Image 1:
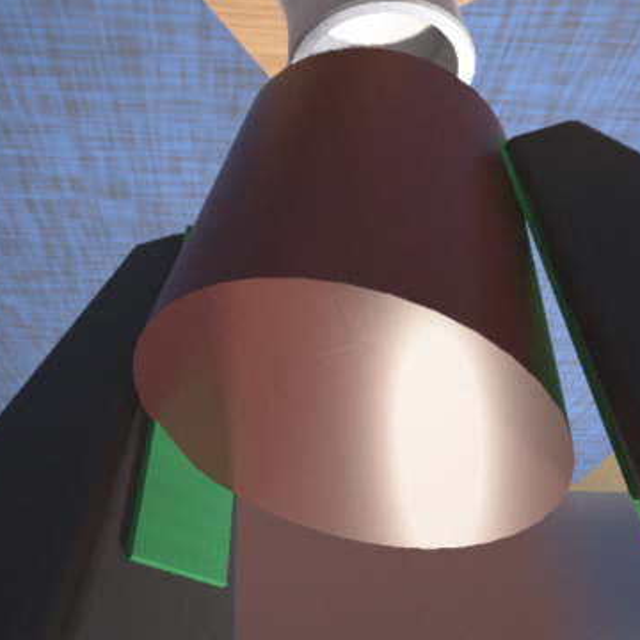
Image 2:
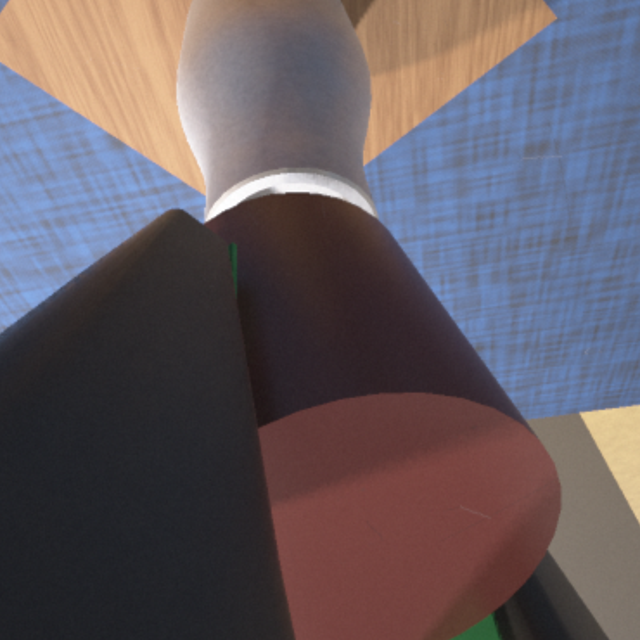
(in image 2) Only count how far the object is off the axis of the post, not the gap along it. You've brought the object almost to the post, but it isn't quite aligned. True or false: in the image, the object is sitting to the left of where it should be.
True

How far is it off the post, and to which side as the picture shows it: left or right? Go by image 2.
2.0 mm to the left

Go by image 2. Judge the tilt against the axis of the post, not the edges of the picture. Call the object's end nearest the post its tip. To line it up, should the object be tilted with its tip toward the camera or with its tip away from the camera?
Tilt it 13° with its tip toward the camera.

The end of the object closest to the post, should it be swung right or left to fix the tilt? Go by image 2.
It should be swung right.

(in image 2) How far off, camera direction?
2.7 mm too close to the camera.
